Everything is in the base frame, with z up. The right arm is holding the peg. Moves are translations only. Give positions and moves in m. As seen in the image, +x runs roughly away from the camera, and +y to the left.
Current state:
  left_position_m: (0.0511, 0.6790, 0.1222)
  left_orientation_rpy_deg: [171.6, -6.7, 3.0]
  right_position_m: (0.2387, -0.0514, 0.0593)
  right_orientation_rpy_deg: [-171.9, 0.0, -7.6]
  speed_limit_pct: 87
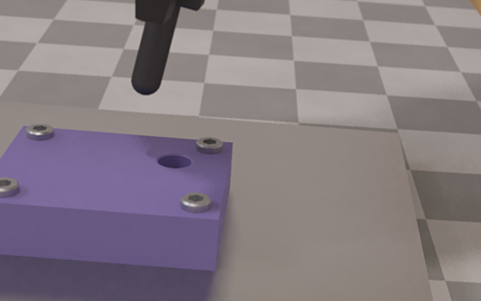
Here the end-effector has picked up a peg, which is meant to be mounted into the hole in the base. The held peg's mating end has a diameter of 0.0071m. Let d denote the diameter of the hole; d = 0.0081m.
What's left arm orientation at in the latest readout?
[171.6, -6.7, 3.0]
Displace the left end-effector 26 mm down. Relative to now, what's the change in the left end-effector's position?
(0.0000, 0.0000, -0.0260)
